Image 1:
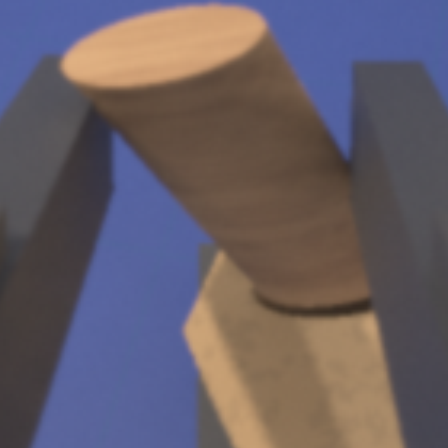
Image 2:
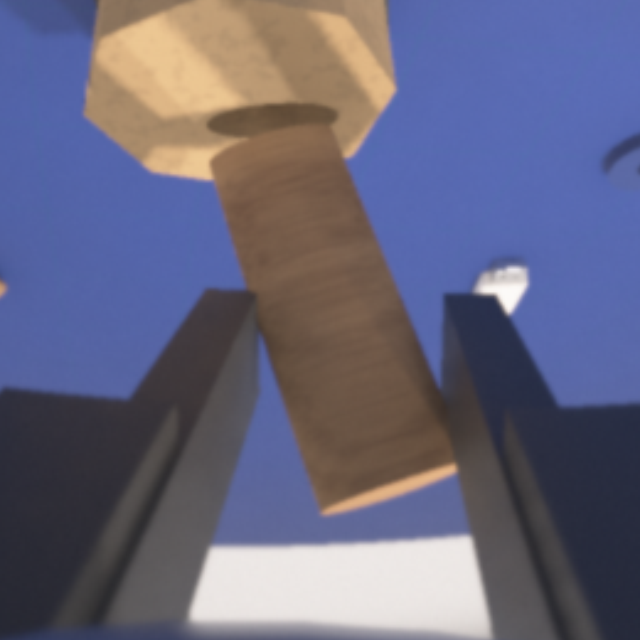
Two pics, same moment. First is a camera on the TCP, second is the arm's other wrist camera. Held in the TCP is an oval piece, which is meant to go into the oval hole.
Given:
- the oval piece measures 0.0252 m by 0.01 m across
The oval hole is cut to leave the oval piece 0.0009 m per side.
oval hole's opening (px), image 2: (272,120)

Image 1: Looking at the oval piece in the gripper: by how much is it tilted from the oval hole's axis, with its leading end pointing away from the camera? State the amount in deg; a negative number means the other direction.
1
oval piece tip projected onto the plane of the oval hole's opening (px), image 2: (270,116)

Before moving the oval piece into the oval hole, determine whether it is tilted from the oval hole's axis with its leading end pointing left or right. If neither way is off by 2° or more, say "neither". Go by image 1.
right

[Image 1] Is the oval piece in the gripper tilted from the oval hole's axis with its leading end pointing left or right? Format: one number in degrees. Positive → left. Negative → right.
-14
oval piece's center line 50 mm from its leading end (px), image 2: (354,378)
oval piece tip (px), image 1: (333,276)
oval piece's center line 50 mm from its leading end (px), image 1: (223,131)
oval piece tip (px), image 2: (271,146)
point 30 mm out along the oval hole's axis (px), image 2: (277,254)
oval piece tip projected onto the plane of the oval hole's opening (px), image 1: (334,294)

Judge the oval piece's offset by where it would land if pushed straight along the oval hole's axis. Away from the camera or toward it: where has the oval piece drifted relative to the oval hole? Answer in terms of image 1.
Toward it
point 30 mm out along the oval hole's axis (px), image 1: (324,204)

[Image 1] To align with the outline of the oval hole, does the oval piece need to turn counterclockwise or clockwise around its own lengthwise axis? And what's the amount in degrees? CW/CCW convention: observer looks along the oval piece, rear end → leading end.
counterclockwise, 1°
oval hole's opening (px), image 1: (332,286)
